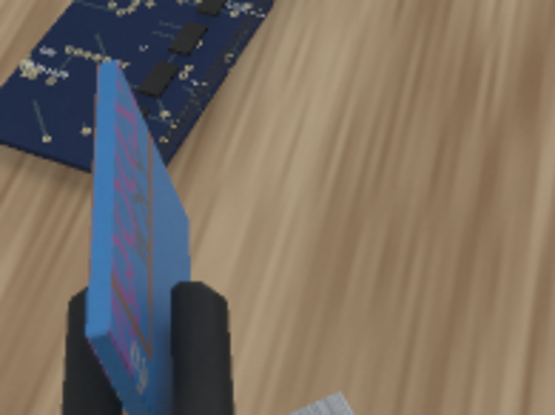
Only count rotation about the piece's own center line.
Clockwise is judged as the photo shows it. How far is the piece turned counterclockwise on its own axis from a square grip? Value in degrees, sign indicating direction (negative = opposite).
+18
